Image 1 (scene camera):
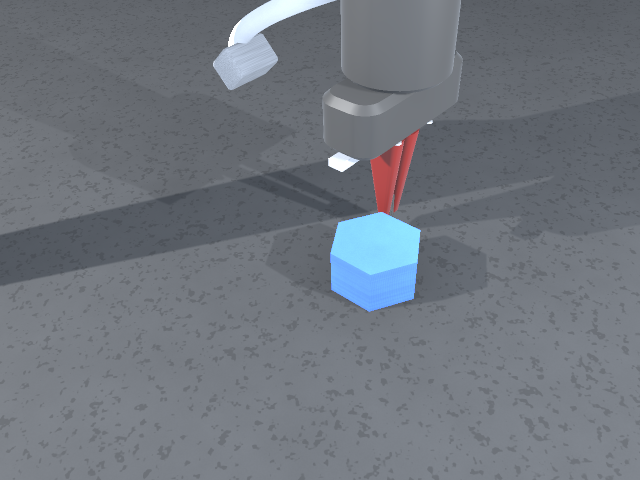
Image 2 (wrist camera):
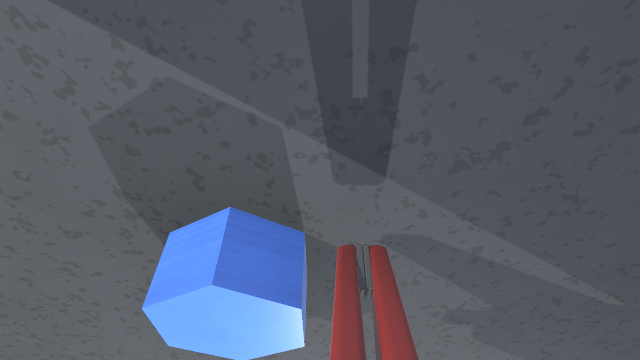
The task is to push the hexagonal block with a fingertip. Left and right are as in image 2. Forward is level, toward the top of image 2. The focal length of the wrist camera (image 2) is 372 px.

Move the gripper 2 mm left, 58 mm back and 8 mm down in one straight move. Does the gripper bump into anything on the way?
No.

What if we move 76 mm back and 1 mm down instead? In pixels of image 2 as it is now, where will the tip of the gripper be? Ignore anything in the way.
(348, 335)
